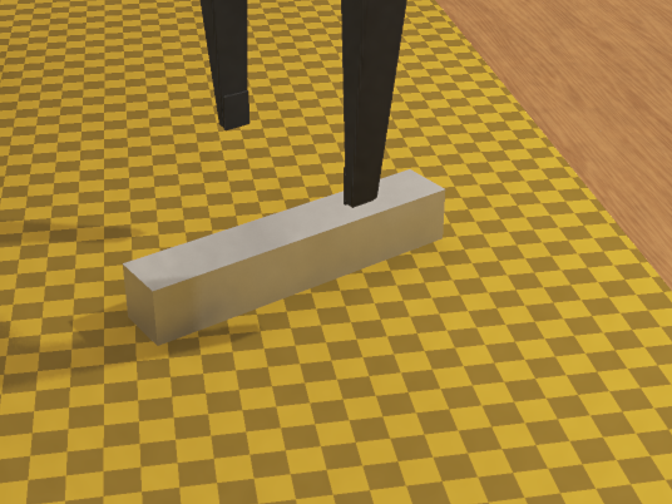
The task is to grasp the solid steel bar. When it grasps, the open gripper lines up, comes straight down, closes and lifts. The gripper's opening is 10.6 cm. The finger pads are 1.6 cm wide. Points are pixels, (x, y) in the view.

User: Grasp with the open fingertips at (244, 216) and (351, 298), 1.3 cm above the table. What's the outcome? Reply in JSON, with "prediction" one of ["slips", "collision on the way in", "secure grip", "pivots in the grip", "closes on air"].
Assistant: {"prediction": "secure grip"}
